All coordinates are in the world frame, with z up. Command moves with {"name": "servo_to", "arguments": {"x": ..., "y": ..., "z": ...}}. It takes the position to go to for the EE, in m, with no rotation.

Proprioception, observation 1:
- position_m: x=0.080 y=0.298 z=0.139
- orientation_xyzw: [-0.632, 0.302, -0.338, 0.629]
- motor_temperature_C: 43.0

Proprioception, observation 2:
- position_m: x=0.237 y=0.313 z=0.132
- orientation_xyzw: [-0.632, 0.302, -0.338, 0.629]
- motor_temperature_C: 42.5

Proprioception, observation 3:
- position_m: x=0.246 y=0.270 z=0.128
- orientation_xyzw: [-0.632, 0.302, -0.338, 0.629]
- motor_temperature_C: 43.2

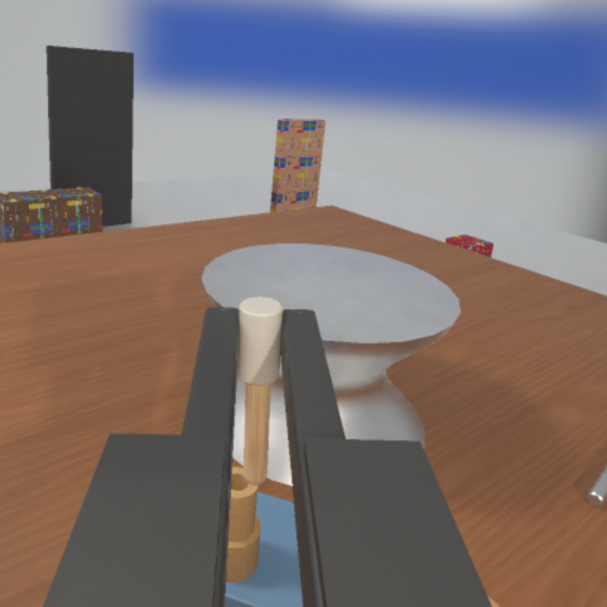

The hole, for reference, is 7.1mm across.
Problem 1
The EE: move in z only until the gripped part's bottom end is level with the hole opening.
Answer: {"name": "servo_to", "arguments": {"x": 0.246, "y": 0.270, "z": 0.122}}
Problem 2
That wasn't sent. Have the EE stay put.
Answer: {"name": "servo_to", "arguments": {"x": 0.246, "y": 0.270, "z": 0.128}}
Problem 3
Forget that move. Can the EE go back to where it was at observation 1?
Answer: {"name": "servo_to", "arguments": {"x": 0.080, "y": 0.298, "z": 0.139}}
